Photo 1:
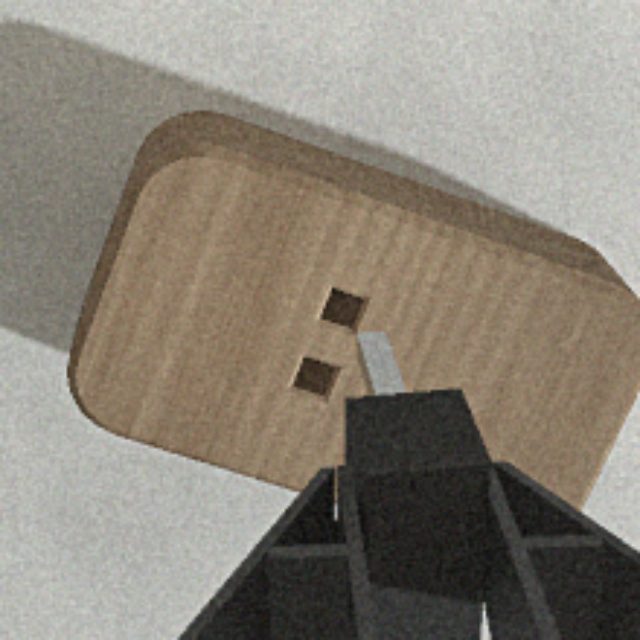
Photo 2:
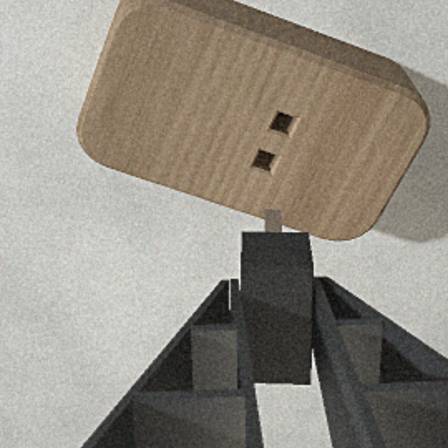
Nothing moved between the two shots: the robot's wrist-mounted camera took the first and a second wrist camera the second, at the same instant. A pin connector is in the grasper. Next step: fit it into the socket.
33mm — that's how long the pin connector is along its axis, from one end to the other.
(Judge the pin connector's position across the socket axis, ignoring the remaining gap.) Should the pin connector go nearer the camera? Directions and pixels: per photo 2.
Yes
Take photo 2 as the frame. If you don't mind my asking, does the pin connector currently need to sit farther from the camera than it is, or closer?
closer
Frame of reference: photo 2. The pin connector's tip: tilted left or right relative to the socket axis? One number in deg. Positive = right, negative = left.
2.1
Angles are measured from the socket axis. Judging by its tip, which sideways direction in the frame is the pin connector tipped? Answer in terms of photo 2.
Right
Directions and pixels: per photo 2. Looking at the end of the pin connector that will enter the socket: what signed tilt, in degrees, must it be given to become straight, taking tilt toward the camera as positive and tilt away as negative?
8.9°
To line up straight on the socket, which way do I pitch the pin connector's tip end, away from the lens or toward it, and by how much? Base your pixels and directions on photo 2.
Toward the lens, 8.9°
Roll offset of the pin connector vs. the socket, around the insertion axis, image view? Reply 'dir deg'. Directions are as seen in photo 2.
ccw 22.6
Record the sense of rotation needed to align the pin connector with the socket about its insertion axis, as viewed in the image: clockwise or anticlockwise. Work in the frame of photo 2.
clockwise
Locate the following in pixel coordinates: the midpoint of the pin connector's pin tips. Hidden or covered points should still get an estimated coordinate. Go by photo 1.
(370, 383)
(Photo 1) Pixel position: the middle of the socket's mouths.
(328, 344)
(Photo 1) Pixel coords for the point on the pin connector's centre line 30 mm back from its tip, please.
(420, 546)
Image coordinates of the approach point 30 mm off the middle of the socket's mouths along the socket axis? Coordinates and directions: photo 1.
(348, 441)
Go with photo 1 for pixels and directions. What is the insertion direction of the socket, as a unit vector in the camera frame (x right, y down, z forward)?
[-0.05, -0.25, 0.97]
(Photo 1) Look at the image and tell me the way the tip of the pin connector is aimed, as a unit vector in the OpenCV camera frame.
[-0.11, -0.39, 0.92]
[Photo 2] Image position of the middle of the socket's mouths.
(274, 143)
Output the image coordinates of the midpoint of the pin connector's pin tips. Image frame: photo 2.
(272, 241)
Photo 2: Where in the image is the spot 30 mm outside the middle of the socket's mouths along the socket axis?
(286, 209)
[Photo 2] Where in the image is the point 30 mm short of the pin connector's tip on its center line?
(276, 318)
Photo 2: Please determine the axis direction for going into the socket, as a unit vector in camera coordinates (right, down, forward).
[0.01, -0.41, 0.91]
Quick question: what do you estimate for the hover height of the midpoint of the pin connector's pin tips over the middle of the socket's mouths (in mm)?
30.4 mm
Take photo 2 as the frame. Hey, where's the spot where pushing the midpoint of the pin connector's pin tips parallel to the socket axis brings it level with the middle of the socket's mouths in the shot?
(263, 171)
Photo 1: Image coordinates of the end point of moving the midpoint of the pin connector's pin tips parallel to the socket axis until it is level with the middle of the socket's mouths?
(346, 293)
